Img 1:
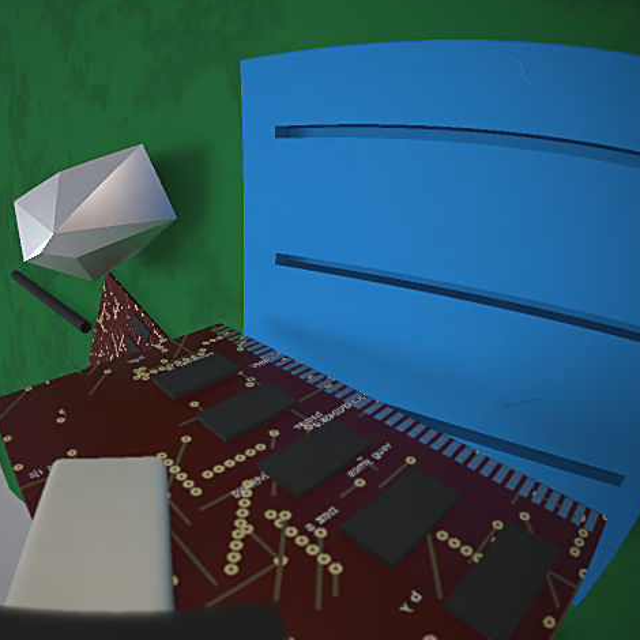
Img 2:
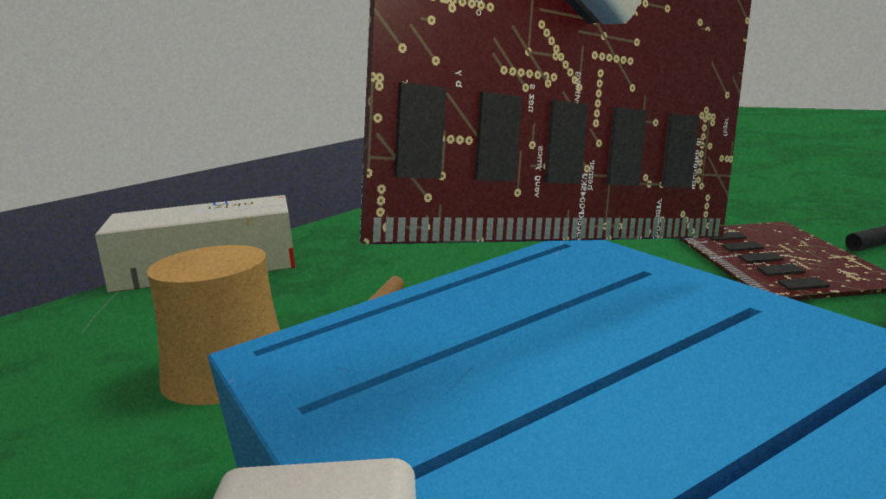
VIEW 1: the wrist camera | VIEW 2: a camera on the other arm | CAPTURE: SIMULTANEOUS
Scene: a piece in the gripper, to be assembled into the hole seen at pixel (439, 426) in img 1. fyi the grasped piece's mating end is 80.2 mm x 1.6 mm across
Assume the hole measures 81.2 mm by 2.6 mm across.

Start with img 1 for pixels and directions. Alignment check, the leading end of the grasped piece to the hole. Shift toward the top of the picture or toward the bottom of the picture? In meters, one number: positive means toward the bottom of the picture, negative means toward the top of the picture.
0.011
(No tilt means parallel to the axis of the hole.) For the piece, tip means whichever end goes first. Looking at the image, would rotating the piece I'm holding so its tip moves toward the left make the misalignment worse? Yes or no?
No
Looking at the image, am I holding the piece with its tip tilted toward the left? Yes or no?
No
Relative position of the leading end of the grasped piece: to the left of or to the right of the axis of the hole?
left
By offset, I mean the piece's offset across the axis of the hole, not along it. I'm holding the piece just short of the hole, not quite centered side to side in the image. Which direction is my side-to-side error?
Leftward.
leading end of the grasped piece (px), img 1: (370, 401)
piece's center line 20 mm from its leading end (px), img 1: (275, 459)
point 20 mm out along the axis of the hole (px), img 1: (408, 483)
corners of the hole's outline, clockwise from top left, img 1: (274, 367), (622, 474), (616, 486), (274, 377)
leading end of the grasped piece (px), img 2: (570, 240)
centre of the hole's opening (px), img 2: (498, 332)
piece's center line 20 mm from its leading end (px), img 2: (581, 124)
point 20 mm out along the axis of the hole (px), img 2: (488, 235)
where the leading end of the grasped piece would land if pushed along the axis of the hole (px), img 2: (576, 336)
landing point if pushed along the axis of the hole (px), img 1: (406, 359)
